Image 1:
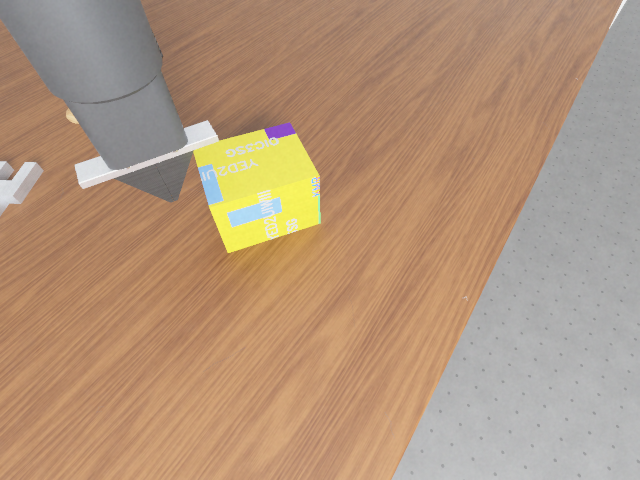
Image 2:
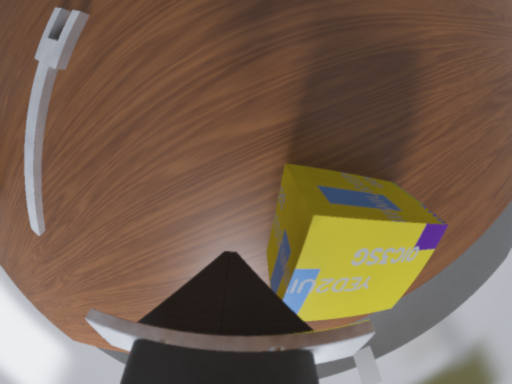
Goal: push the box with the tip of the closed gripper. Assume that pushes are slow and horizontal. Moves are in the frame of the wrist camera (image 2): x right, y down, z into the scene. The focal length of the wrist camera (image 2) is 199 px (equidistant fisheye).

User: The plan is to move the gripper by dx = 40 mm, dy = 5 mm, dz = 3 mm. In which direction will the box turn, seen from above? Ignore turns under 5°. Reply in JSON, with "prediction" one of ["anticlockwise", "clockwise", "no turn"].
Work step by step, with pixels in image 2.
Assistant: The push goes from [230, 255] to [308, 260].
In image 2, it goes mostly right.
The center of mass is at [348, 244]. Projected to the push's height, it's at [357, 260].
The push's line passes through the center of mass.
Pushing right, through the center of mass, slides it with almost no turn.
Answer: {"prediction": "no turn"}
